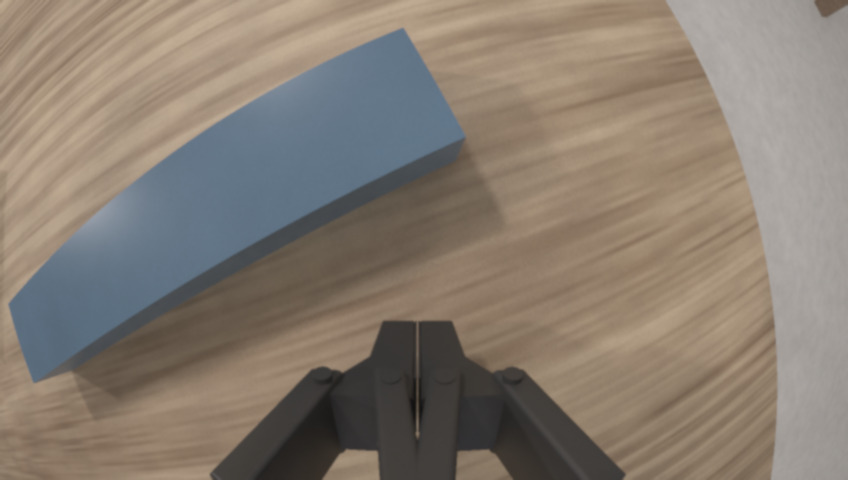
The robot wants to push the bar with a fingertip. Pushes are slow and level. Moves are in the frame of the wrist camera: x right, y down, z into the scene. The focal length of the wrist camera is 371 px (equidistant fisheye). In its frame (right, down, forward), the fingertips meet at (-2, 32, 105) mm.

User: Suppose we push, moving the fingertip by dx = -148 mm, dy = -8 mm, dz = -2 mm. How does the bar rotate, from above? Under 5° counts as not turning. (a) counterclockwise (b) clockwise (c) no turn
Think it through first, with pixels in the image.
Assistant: The push goes from (417, 349) to (66, 295).
In the image, it goes mostly left.
The center of mass is at (162, 244).
The push's line passes below the center of mass.
Pushing left, below the center of mass, turns it clockwise.
Answer: b
